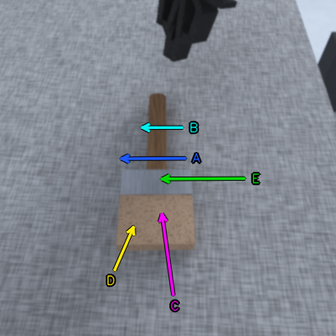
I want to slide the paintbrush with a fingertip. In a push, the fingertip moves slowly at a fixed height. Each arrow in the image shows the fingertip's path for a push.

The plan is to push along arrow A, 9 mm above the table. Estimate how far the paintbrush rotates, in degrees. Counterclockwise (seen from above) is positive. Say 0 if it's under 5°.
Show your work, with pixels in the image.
The push goes from (185, 158) to (121, 158).
In the image, it goes mostly left.
The center of mass is at (156, 179).
The push's line passes above the center of mass.
Pushing left, above the center of mass, turns it counterclockwise.
Answer: 39
